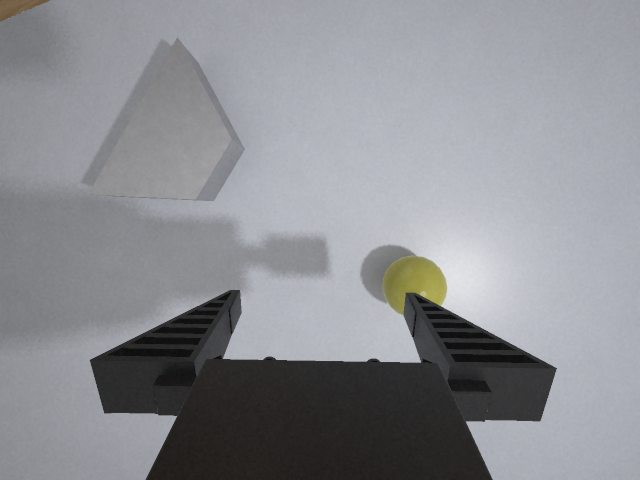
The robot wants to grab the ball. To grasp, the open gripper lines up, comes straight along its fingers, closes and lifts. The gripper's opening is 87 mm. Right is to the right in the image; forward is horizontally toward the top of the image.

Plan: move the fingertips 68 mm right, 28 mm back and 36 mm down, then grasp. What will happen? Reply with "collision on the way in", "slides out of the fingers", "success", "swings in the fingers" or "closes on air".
closes on air

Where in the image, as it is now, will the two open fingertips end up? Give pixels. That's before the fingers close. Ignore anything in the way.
(361, 329) and (497, 331)

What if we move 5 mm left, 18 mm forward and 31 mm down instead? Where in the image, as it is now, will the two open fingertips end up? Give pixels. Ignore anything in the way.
(244, 258) and (384, 260)

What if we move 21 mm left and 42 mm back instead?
(203, 377) and (363, 380)

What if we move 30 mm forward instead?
(239, 244) and (405, 247)
